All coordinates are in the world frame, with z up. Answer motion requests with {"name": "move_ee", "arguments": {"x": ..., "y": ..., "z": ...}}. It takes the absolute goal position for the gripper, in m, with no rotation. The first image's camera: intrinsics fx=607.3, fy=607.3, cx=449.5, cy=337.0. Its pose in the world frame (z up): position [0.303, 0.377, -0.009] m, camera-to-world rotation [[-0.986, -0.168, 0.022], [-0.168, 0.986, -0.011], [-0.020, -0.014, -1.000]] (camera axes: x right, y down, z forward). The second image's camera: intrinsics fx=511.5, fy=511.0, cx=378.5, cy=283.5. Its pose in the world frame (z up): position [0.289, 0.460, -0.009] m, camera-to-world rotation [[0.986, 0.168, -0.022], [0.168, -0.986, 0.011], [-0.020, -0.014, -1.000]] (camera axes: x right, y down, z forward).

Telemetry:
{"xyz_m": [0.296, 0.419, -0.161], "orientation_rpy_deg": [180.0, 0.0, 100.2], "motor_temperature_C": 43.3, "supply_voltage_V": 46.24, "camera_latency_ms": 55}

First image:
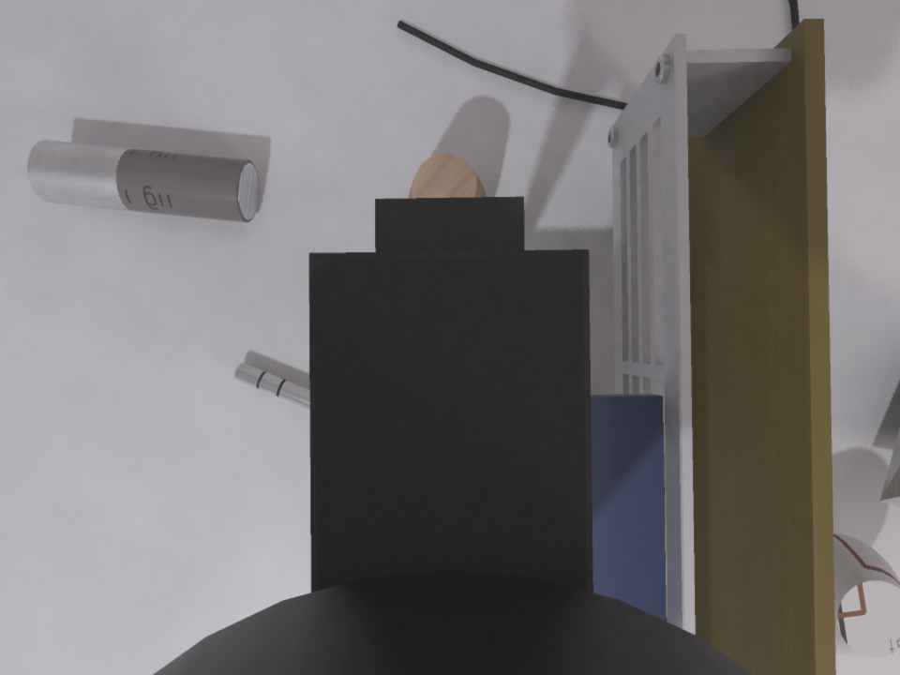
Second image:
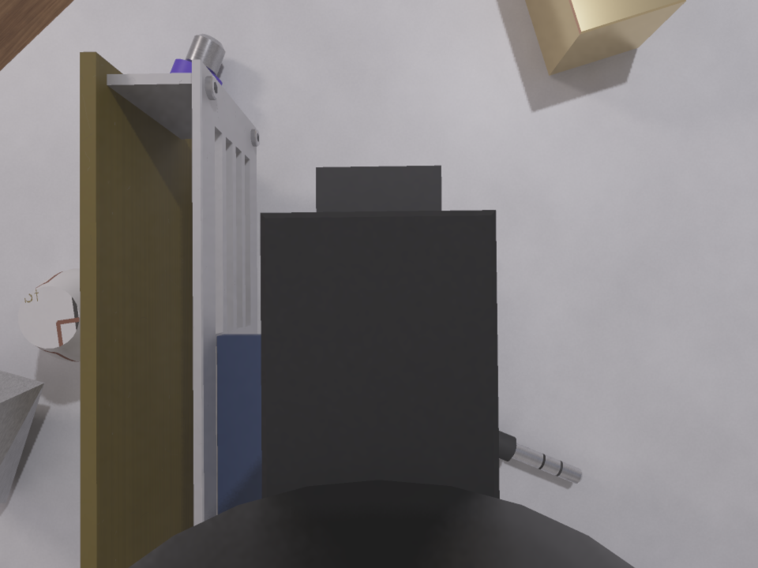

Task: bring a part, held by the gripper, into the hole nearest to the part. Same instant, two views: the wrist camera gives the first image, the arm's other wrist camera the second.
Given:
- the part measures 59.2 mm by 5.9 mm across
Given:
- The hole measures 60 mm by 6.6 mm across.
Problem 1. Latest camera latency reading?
55 ms
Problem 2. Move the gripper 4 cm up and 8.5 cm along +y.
{"name": "move_ee", "arguments": {"x": 0.296, "y": 0.504, "z": -0.121}}
